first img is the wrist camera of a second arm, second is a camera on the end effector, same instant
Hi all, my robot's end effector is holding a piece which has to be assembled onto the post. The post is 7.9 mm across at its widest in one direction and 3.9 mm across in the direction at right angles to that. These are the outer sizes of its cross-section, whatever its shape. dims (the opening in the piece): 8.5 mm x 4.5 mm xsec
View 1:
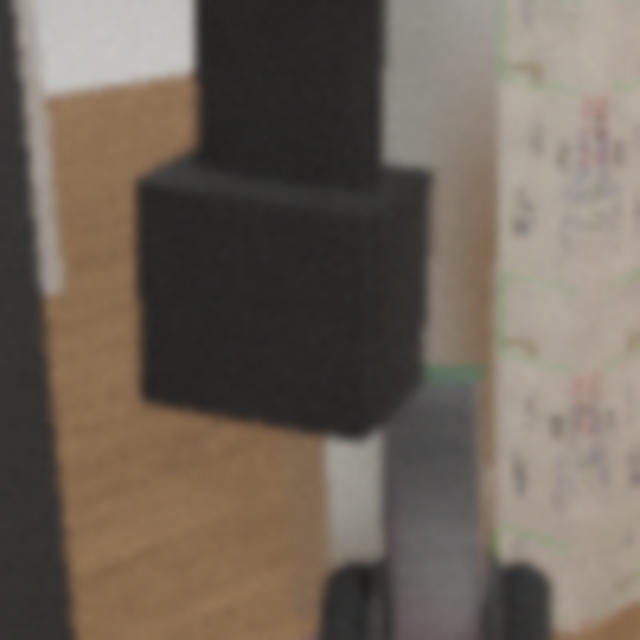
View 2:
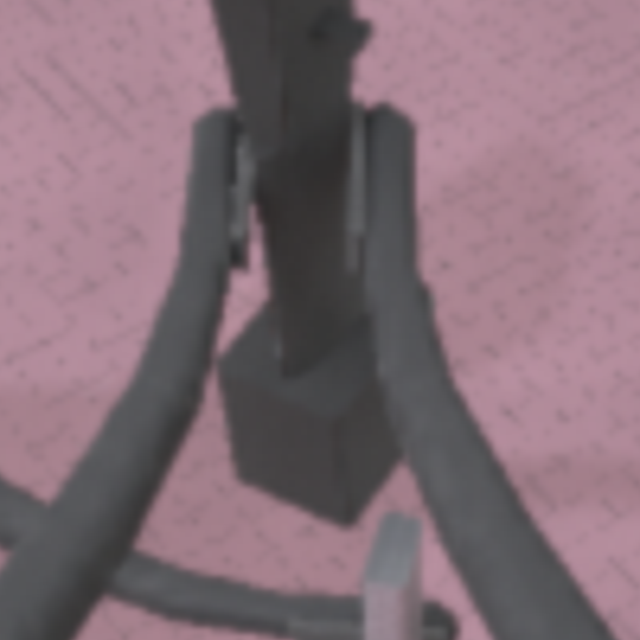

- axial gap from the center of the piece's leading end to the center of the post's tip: 0.9 mm
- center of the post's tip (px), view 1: (432, 371)
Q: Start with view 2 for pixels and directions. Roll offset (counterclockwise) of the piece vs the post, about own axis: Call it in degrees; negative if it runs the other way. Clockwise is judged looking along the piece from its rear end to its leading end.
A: -16
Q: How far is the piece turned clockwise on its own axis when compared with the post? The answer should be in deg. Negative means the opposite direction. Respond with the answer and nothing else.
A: 16
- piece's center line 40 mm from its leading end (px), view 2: (298, 105)
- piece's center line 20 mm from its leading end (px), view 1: (288, 101)
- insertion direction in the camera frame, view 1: [0.00, 0.91, 0.42]
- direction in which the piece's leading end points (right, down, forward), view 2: [0.08, 0.74, 0.66]
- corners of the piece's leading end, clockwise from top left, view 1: (133, 405), (212, 346), (427, 383), (365, 447)
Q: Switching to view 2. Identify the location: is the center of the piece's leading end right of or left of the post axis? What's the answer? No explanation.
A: left
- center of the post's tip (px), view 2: (393, 549)
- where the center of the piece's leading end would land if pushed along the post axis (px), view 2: (338, 447)
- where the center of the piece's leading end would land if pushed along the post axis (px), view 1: (285, 406)
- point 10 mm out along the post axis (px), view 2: (393, 470)
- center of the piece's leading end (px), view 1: (284, 394)
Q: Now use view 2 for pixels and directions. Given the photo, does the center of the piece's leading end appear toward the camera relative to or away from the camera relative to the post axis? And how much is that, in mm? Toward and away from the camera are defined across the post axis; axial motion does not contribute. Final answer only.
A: away, 11.4 mm
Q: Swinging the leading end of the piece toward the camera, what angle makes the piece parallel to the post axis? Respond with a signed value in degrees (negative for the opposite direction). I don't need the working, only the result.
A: 3
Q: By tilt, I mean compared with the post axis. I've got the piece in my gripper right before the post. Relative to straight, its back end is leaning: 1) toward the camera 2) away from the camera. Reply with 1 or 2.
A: 1
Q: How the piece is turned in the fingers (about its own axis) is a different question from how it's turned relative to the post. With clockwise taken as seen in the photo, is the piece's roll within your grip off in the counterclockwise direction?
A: No
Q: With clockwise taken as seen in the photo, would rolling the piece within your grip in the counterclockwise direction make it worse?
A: No
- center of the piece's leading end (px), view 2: (338, 441)
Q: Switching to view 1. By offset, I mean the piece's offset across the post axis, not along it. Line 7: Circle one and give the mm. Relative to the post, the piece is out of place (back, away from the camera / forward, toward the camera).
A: Forward, toward the camera, 6.6 mm
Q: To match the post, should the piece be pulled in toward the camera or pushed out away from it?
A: Pushed out
